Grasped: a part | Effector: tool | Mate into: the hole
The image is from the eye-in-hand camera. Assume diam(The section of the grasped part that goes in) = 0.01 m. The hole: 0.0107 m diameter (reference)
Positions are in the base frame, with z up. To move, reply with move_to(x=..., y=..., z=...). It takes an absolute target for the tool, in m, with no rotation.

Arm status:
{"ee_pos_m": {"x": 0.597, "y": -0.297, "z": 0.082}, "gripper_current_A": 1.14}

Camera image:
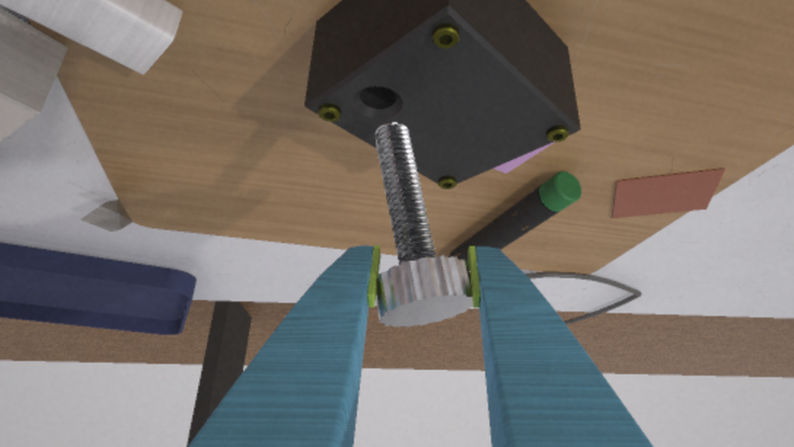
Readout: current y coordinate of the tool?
-0.297

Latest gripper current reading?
1.14 A
